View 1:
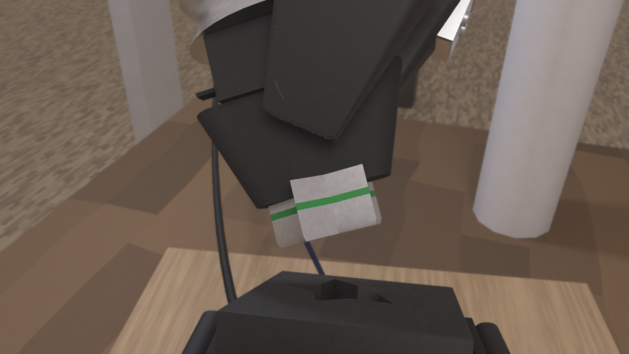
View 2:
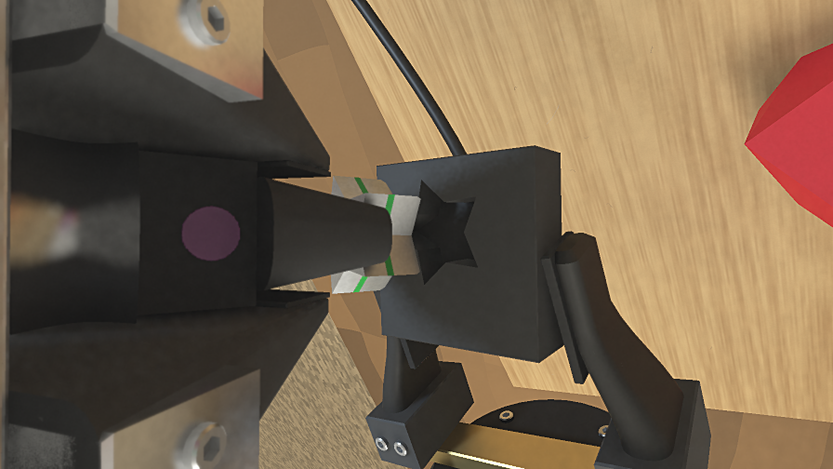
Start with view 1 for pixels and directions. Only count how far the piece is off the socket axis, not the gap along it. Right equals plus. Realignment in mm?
3 mm
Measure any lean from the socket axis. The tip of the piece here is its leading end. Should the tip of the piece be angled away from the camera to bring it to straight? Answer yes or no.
yes
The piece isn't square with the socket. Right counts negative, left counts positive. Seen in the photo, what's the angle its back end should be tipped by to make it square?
-18°
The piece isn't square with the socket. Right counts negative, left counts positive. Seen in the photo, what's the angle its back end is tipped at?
18°
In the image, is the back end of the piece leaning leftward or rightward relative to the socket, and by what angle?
Leftward, 18°
